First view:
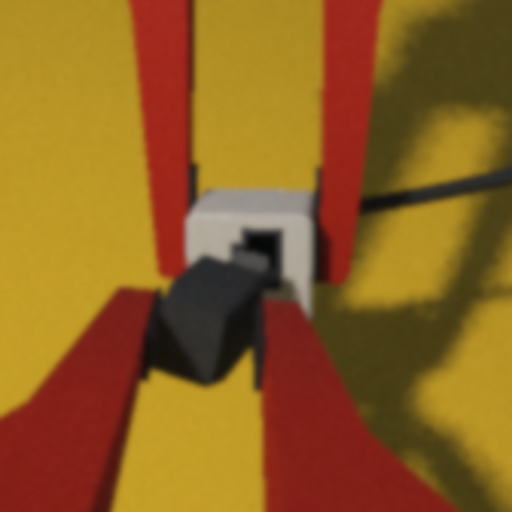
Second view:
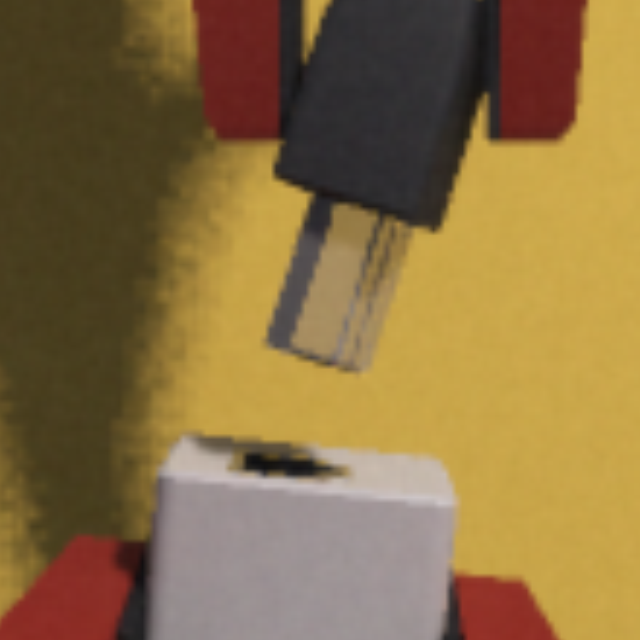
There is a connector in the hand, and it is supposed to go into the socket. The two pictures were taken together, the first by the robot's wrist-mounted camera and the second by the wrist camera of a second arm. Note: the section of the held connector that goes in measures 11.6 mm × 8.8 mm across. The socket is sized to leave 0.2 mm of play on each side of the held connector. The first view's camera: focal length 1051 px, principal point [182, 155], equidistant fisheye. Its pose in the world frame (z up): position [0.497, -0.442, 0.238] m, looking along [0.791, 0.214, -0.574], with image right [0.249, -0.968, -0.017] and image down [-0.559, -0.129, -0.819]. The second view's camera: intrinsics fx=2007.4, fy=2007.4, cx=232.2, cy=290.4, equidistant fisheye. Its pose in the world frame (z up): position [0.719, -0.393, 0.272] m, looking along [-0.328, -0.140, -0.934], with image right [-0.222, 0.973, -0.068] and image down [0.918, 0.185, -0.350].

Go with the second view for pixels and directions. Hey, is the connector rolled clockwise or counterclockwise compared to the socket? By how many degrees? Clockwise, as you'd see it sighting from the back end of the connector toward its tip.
clockwise, 12°

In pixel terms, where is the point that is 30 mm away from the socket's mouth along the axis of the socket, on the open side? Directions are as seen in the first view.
[248, 304]

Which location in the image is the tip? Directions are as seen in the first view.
[248, 278]

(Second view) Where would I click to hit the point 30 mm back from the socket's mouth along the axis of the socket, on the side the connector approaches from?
[310, 152]

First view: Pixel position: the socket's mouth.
[261, 259]

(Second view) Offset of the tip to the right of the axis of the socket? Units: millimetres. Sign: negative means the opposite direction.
+2

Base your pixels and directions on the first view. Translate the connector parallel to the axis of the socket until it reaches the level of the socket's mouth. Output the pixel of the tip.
[253, 263]

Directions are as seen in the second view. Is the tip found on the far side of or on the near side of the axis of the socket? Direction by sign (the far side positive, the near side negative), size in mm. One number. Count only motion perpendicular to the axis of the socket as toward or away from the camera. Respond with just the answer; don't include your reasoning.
+1

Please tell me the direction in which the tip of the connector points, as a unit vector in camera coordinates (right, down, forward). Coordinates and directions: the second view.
[-0.30, 0.95, 0.04]

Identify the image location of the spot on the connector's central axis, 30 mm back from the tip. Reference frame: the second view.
[405, 56]

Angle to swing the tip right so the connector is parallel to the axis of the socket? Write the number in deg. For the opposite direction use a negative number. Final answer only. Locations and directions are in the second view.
+12

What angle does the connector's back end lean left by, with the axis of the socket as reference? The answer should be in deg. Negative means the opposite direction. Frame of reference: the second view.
-12

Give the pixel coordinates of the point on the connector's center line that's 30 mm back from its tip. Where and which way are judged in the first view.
[199, 329]

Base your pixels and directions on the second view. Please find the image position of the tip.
[309, 356]

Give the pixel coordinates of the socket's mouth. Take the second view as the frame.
[279, 466]

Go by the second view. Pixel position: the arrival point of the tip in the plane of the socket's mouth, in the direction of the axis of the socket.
[298, 466]

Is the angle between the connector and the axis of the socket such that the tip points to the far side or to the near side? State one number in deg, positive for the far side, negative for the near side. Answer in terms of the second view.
-1

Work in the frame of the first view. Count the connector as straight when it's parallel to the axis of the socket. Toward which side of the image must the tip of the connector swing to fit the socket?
Left
